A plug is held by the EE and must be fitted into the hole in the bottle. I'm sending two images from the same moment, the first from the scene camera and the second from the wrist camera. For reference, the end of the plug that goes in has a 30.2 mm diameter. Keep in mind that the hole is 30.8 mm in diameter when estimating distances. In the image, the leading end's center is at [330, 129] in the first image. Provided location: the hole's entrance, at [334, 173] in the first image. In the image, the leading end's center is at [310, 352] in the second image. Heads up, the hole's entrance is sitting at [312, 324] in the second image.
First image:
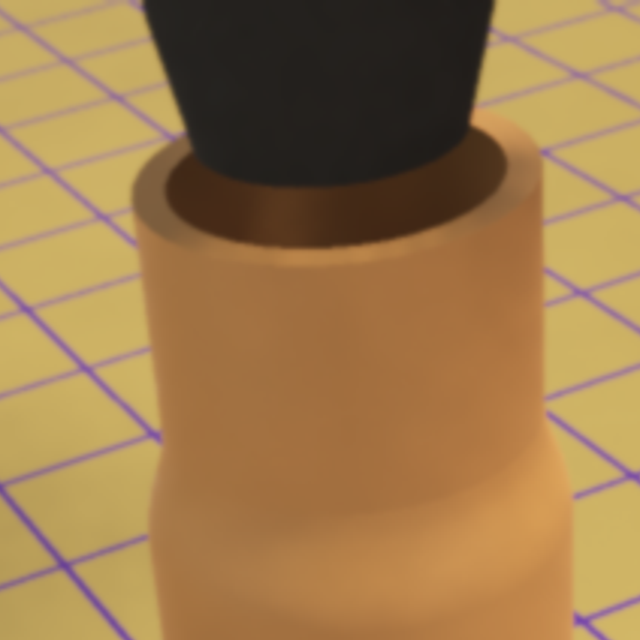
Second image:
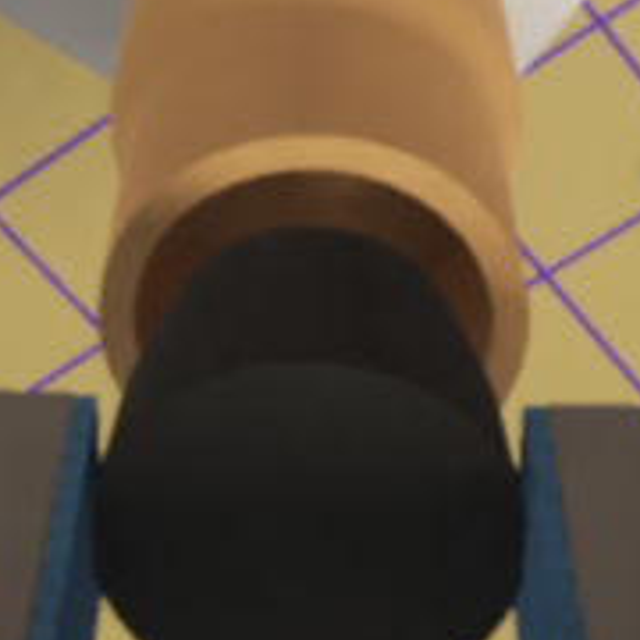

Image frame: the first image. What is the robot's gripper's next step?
It's lined up and straight, so slide it straight in.
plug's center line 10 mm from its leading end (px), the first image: [322, 18]
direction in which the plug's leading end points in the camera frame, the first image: [0.10, 0.79, 0.60]
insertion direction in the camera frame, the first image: [0.10, 0.79, 0.61]
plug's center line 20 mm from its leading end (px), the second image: [307, 511]
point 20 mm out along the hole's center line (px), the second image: [310, 476]
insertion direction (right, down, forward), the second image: [0.05, -0.42, 0.91]
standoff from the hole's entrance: 4.1 mm
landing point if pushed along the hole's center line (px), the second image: [310, 324]
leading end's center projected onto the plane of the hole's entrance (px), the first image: [333, 173]
